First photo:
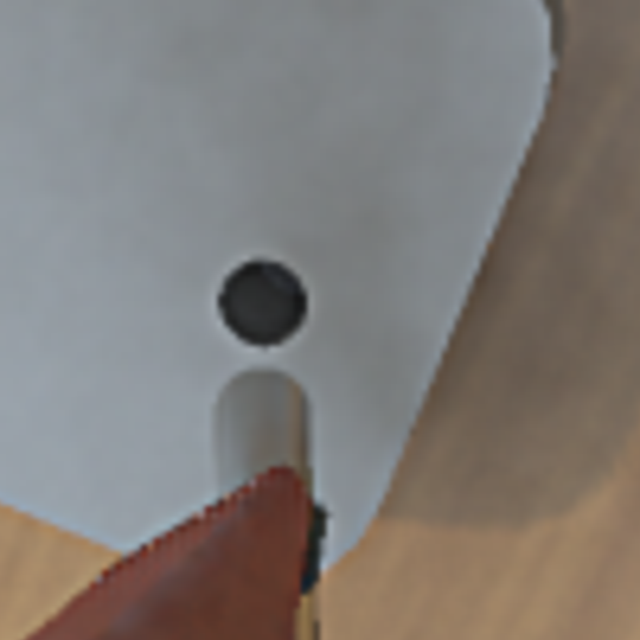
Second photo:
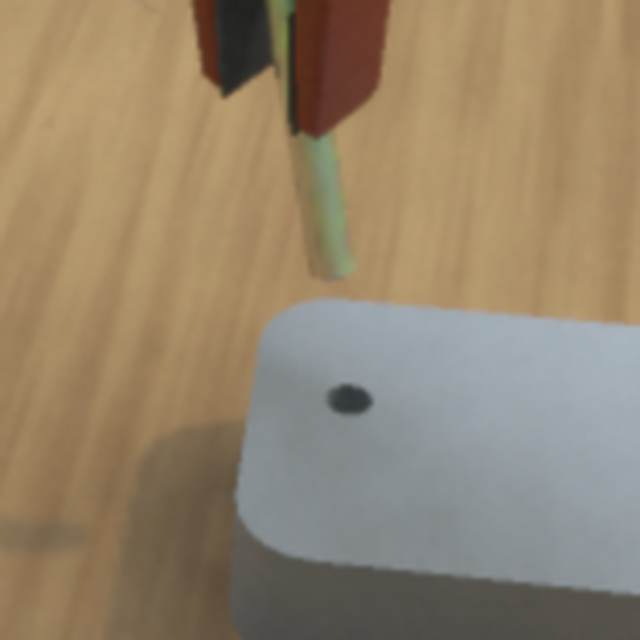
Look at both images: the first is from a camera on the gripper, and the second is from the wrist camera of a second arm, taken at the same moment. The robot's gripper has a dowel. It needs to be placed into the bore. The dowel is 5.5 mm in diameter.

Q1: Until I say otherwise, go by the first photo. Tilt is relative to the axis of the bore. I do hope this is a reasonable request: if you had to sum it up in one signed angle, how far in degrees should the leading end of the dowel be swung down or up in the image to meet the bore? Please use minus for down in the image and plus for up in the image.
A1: -16°
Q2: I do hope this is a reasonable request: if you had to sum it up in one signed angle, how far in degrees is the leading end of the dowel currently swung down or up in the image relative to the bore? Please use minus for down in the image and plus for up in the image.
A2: +16°
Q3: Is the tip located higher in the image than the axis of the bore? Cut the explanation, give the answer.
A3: no
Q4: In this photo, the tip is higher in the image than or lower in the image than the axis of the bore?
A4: lower
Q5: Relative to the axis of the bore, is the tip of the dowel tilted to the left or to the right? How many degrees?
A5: left, 9°
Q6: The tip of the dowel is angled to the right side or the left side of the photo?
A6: It is angled to the left side.
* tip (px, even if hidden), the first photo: (262, 404)
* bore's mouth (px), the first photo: (262, 303)
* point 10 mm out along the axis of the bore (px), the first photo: (237, 336)
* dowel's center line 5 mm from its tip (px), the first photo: (262, 448)
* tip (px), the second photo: (333, 272)
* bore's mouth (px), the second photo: (349, 400)
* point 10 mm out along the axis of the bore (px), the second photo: (356, 335)
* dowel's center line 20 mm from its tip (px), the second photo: (306, 107)
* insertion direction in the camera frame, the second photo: [0.00, 0.67, 0.74]
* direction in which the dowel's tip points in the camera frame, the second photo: [0.21, 0.81, 0.55]
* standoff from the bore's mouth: 18.0 mm
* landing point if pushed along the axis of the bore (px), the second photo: (321, 391)
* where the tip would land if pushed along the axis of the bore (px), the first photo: (306, 338)
